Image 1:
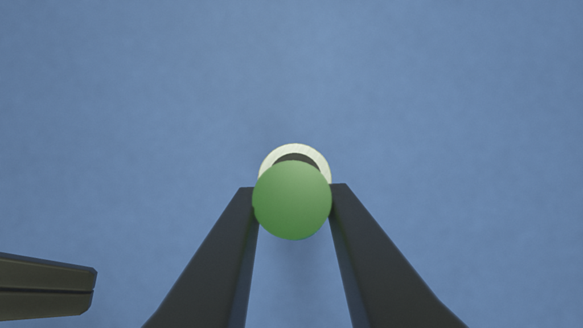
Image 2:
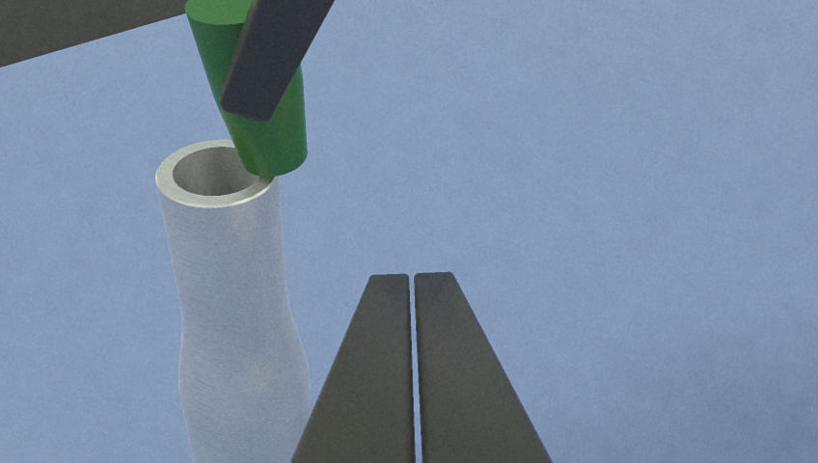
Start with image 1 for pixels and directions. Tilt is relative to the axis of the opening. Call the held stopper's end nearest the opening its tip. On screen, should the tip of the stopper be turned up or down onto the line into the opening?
up
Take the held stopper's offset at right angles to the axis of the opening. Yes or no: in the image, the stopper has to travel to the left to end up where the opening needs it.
Yes
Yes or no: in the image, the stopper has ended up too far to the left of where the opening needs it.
No
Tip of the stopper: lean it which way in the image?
Left
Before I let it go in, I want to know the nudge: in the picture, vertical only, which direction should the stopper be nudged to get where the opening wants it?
Up
